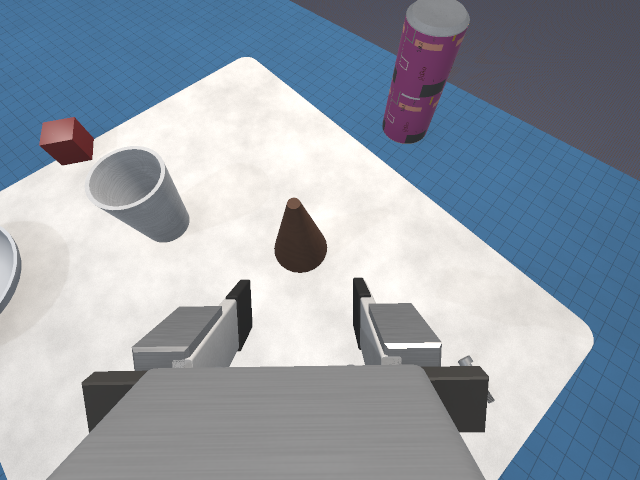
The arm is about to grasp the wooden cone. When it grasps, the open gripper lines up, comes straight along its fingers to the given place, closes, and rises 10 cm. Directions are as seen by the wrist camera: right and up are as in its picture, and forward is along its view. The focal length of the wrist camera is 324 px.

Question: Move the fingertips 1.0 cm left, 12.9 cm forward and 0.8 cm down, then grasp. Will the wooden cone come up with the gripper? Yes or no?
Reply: No

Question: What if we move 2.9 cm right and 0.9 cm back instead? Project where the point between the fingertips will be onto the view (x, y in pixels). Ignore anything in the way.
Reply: (363, 306)

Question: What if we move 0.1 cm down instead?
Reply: (302, 304)
